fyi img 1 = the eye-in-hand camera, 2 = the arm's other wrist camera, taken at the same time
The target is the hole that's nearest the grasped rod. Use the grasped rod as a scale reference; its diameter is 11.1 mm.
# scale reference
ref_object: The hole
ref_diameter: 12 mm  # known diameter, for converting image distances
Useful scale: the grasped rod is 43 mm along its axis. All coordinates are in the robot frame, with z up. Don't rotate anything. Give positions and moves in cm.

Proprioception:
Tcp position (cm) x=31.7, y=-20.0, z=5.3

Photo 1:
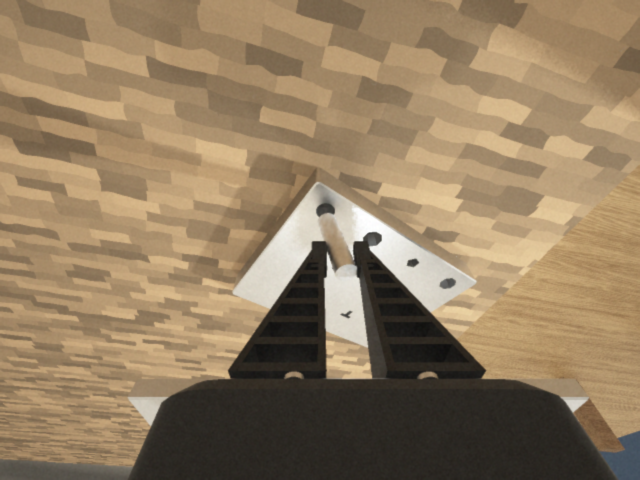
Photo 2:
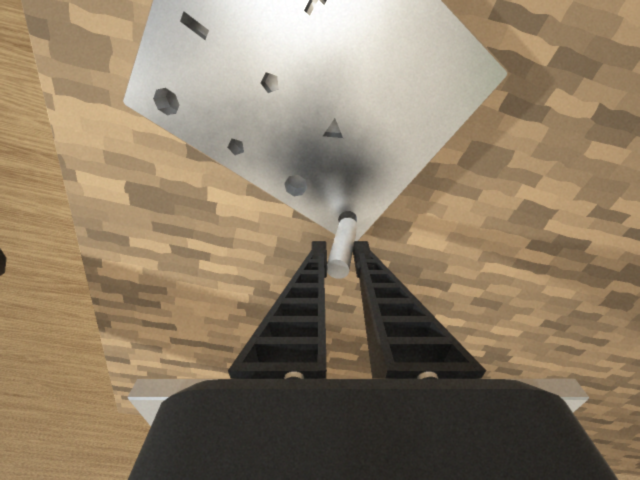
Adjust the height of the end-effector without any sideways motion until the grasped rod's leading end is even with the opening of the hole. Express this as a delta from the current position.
x=0.0, y=0.0, z=-1.0

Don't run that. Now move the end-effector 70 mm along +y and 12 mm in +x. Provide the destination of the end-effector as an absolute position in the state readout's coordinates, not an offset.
x=32.9, y=-13.0, z=5.3
